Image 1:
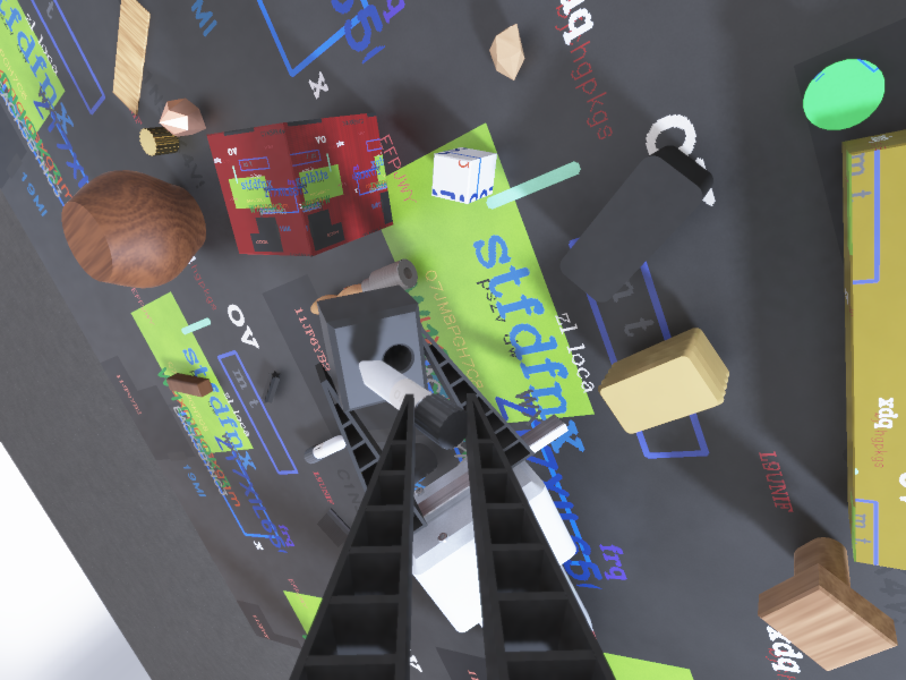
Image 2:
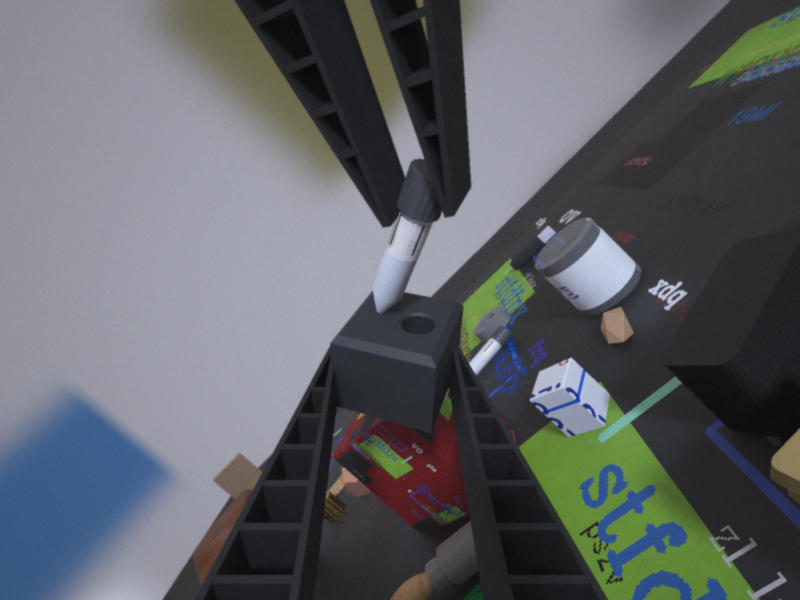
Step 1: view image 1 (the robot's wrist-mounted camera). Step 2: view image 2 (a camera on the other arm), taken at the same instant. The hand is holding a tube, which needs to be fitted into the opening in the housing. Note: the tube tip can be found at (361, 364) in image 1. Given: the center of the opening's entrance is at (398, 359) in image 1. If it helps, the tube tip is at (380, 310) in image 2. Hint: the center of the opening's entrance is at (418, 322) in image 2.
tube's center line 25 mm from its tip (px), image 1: (399, 391)
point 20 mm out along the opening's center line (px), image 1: (413, 380)
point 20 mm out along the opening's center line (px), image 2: (420, 269)
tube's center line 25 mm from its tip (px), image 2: (401, 254)
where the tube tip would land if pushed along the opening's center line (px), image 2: (380, 312)
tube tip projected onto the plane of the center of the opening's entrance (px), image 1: (361, 363)
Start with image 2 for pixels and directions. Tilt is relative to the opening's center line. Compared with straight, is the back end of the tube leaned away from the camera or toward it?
Toward the camera
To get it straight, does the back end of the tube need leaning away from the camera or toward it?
Away from the camera
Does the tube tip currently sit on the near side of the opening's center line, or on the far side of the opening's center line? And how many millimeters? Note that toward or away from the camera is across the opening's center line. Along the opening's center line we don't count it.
far side, 6.2 mm
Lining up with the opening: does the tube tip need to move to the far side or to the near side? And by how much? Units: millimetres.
near side, 6.2 mm
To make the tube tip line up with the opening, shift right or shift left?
right
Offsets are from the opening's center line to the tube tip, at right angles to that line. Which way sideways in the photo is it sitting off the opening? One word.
left
